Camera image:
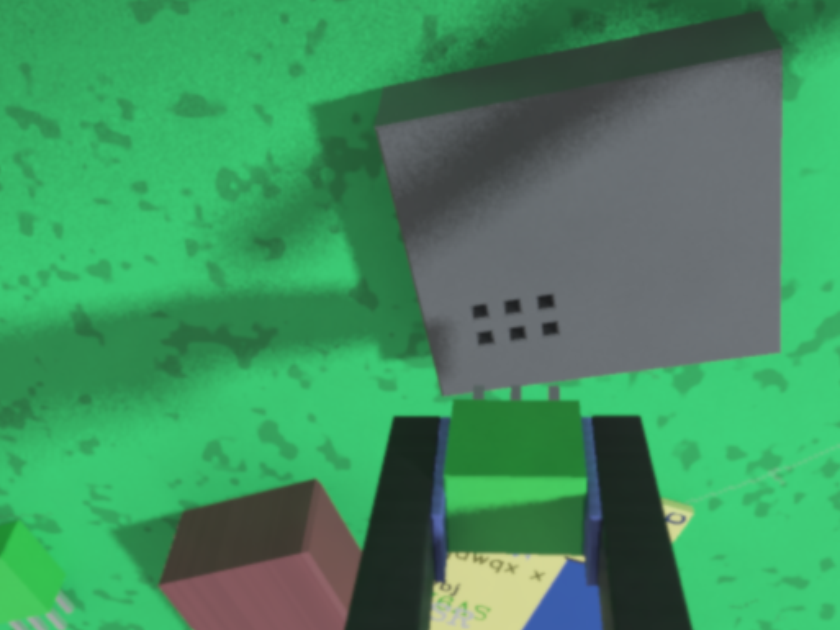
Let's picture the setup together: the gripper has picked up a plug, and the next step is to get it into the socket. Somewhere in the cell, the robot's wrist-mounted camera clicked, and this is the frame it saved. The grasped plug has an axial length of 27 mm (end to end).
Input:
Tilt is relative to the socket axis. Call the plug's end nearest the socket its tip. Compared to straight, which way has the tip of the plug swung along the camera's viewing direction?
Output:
Away from the camera

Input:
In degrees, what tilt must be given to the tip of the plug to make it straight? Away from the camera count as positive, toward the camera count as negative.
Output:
-10°

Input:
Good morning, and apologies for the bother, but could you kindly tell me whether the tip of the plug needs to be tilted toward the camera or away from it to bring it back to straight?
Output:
Toward

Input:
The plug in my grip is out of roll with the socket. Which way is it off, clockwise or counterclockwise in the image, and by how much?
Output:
Clockwise, by 8°.

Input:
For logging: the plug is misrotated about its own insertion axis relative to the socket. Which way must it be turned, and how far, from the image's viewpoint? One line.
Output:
counterclockwise 8 degrees

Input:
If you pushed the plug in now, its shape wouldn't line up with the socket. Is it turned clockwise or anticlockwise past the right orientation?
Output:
It's turned clockwise past it.
